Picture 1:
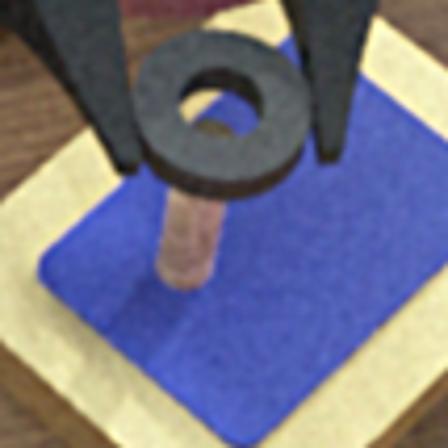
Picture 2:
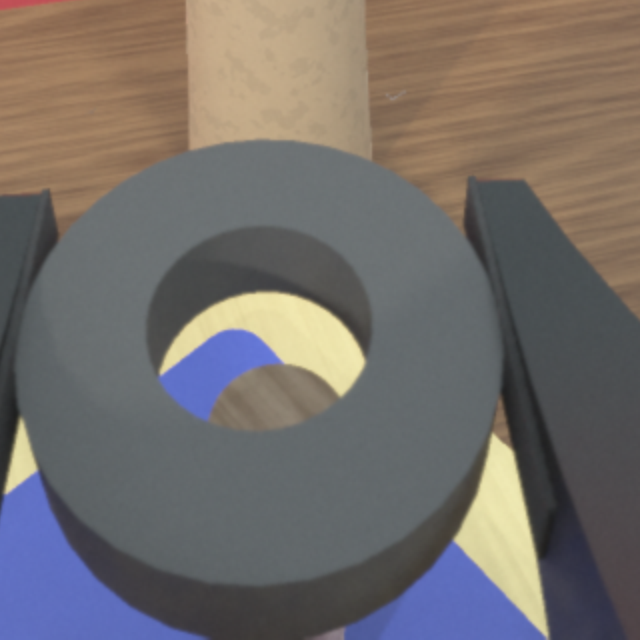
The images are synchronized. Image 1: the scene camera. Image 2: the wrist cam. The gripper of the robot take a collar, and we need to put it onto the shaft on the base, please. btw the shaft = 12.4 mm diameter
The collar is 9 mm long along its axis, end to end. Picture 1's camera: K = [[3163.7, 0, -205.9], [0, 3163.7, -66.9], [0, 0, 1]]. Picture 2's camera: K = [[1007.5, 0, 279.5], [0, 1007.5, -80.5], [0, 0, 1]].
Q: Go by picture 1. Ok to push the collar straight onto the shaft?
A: Yes. It's lined up and straight, so guide it straight on.
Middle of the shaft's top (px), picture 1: (208, 142)
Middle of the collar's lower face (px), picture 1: (217, 126)
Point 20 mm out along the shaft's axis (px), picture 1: (219, 91)
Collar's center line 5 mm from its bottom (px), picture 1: (220, 113)
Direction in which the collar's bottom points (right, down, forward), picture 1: [0.00, 0.58, 0.81]
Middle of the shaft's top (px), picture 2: (278, 430)
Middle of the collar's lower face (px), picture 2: (263, 385)
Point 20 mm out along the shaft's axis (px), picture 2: (271, 286)
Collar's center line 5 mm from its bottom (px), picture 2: (261, 350)
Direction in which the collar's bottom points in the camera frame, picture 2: [0.03, 0.82, 0.57]
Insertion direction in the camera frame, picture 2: [0.02, 0.82, 0.57]
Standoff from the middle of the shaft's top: 6.6 mm
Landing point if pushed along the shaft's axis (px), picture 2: (265, 428)
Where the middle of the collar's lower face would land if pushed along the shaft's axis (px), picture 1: (213, 143)
